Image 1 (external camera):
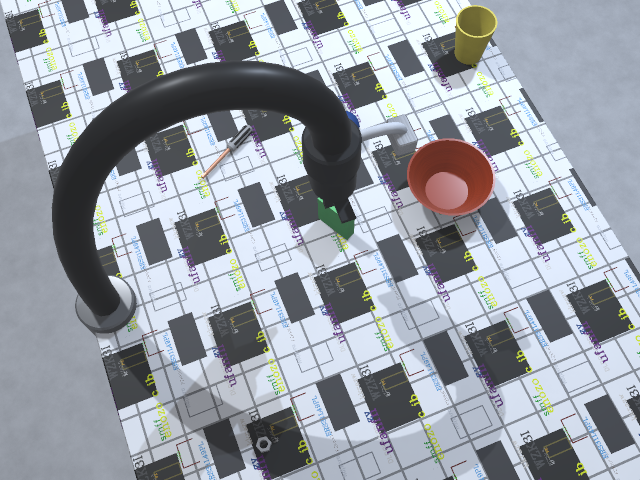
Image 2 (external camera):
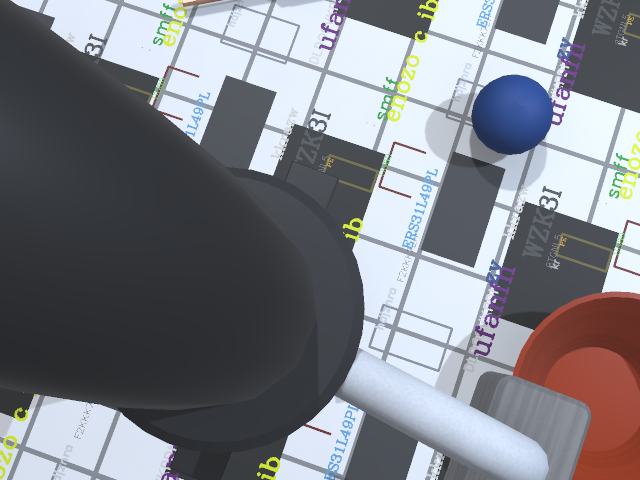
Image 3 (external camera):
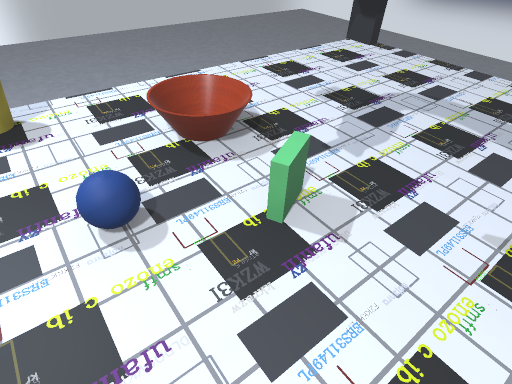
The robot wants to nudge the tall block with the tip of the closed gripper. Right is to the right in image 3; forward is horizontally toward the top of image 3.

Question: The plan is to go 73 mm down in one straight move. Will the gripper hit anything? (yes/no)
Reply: no
